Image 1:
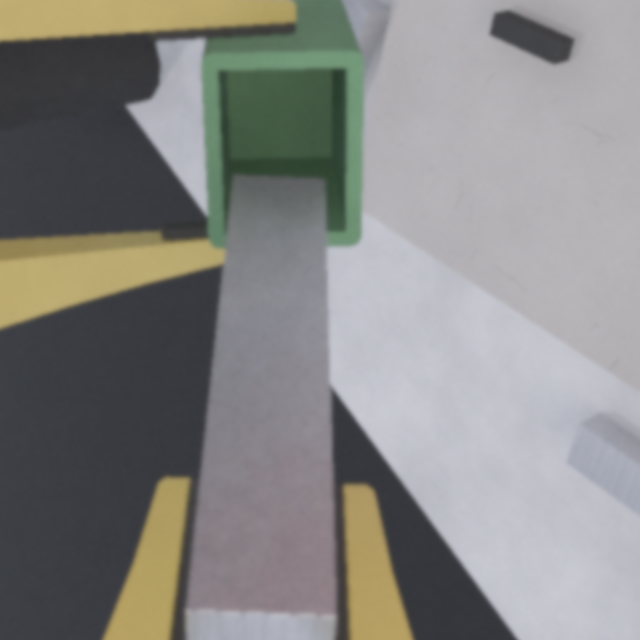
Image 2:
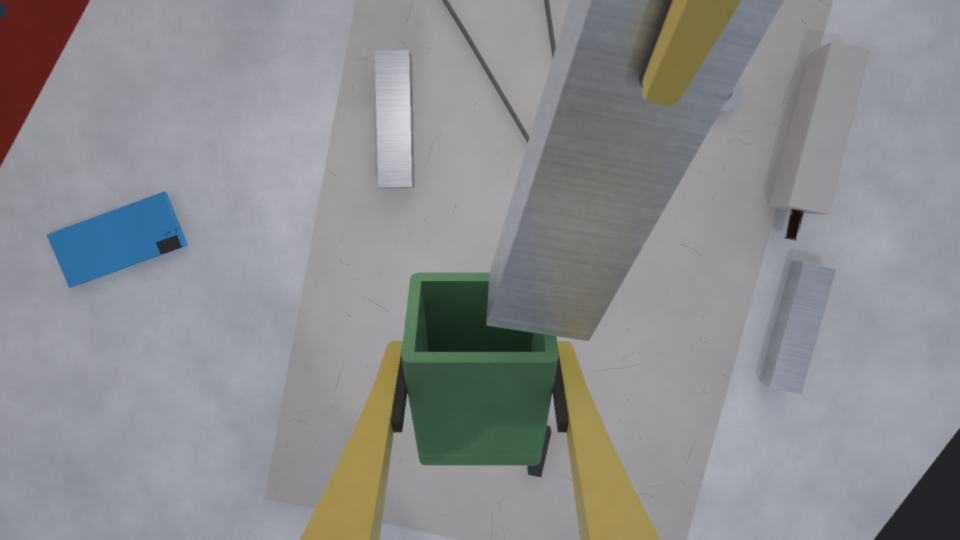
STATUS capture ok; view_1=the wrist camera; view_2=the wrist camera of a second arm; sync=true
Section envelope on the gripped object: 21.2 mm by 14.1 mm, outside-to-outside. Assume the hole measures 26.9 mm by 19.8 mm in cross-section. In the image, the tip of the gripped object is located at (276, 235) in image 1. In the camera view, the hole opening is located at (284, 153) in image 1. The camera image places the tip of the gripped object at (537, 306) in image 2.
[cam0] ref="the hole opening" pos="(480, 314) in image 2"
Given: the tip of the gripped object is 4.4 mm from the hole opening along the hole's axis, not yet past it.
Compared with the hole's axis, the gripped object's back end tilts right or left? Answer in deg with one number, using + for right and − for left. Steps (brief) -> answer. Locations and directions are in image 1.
Tip at (276, 235)
50 mm back along its center line: (267, 452)
If it were straight, that would be at (283, 391)
The difference has a component of 18.7 px left
At about 8.29 px/mm, that's 18.7 / 8.29 = 2.3 mm
Its back end leans asin(2.3 / 50) = 3° that way, so its tip points right
Answer: -3

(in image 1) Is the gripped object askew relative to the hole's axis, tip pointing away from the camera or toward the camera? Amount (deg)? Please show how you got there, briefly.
If it were straight, the gripped object would be seen about 22° from end-on
It's seen about 32° from end-on
Its back end leans 32 - 22 = 10° away from the camera, so its tip points toward the camera
Answer: Toward, 10 degrees

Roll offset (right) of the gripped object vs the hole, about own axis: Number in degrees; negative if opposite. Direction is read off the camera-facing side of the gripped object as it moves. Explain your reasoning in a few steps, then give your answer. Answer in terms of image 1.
Across its tip, its midline runs from (232, 233) to (321, 237)
Matched to the hole, that would run from (232, 235) to (321, 235)
So it's rolled about 3° right
Answer: 3

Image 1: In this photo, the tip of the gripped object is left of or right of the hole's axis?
Left

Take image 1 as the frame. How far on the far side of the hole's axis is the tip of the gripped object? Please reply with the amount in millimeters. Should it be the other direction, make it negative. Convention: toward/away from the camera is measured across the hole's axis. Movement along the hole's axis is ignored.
12.0
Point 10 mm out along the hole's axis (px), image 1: (285, 174)
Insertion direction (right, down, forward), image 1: [-0.02, -0.42, 0.91]
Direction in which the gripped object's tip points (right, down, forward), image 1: [0.02, -0.58, 0.82]
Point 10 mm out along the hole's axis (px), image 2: (480, 283)
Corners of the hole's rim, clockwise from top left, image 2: (421, 280), (538, 280), (545, 351), (414, 351)
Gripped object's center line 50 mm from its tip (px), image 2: (625, 97)
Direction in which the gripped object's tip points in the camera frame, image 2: [-0.18, 0.65, 0.74]
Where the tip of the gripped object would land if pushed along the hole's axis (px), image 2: (536, 319)
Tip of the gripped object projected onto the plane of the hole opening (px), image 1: (276, 225)

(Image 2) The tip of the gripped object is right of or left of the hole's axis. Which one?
Right
